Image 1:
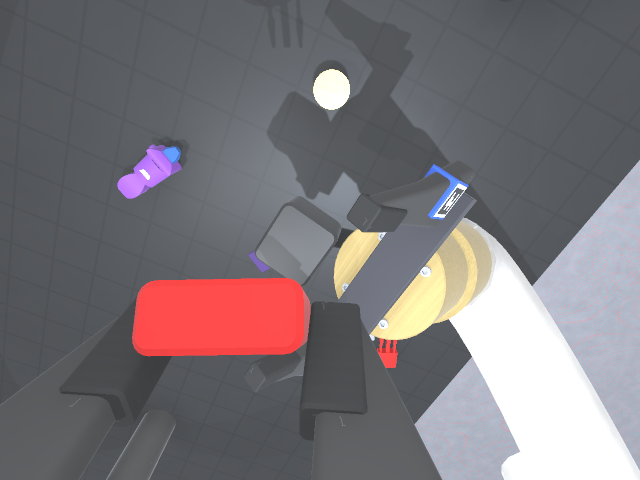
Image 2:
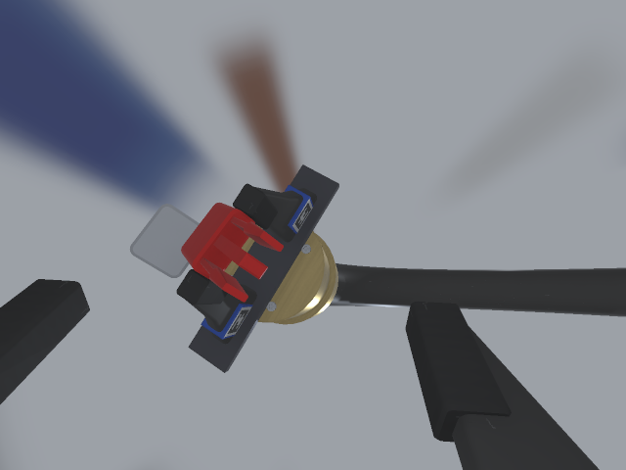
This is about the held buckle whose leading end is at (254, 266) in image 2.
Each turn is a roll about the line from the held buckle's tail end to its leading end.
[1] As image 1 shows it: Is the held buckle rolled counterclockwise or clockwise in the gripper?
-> counterclockwise

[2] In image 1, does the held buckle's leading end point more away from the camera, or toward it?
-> away

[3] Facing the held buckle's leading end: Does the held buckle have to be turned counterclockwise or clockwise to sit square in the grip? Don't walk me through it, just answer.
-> counterclockwise

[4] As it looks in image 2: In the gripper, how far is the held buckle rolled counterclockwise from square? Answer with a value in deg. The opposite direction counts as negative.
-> -4
